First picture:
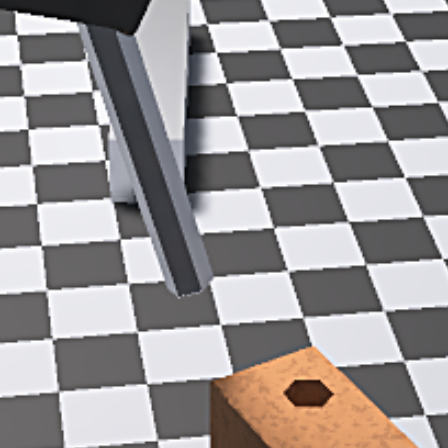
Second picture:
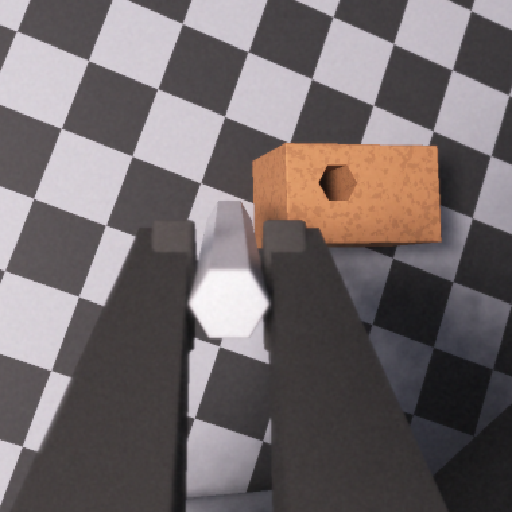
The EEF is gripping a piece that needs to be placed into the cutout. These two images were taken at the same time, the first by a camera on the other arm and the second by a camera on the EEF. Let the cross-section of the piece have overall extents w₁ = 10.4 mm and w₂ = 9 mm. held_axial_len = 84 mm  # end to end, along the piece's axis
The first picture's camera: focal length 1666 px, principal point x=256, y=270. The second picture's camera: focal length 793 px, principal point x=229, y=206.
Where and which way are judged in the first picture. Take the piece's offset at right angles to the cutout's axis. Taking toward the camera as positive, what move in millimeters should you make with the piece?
22 mm

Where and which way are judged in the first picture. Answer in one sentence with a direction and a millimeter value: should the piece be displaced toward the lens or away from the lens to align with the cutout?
It should be displaced 22 mm toward the lens.

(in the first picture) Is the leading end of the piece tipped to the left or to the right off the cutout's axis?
Right

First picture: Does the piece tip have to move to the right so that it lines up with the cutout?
Yes

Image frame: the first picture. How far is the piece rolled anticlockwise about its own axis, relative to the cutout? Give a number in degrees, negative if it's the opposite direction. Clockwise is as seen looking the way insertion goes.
0.0

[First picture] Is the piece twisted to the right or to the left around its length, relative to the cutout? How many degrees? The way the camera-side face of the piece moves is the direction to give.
0.0°

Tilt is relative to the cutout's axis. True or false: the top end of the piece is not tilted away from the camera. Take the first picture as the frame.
False

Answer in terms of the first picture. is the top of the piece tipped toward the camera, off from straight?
no
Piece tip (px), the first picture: x=191, y=284
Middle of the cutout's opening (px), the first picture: x=308, y=393
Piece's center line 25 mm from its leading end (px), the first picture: x=157, y=183
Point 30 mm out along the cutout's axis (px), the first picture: x=314, y=274
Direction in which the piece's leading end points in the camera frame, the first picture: [0.26, 0.84, 0.47]
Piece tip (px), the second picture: x=229, y=219
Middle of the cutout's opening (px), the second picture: x=337, y=182
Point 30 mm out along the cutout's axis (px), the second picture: x=386, y=167
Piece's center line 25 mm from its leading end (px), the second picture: x=229, y=235
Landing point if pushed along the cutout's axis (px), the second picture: x=218, y=223
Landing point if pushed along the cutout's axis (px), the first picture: x=191, y=328

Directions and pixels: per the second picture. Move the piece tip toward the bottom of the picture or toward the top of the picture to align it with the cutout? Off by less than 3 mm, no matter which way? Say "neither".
neither
